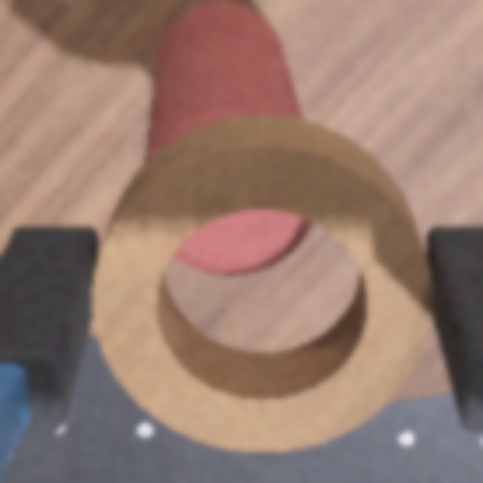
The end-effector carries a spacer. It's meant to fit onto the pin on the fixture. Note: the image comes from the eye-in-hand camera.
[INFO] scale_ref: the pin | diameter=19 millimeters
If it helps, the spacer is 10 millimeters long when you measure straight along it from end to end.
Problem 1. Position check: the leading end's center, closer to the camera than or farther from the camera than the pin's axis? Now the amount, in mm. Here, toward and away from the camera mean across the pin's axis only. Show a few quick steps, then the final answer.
Leading end at (262, 265), pin at (231, 200)
Gap along the axis ≈ 6.3 mm
Pushed straight on, it lands at (259, 241)
Its miss has a component of 42.9 px farther from the camera
Scale that way ≈ 8.85 px/mm
Offset = 42.9 / 8.85 = 4.8 mm
Answer: 4.8 mm farther

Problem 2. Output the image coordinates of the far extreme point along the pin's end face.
(238, 266)

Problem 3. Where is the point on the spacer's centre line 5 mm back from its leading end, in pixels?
(262, 286)

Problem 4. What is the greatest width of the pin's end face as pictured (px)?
144

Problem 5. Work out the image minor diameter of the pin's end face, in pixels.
133

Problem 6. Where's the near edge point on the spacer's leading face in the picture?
(247, 114)

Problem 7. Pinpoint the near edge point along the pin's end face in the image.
(224, 132)

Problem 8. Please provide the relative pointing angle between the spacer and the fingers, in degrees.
0

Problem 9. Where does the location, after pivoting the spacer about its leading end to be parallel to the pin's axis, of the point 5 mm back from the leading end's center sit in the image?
(265, 286)
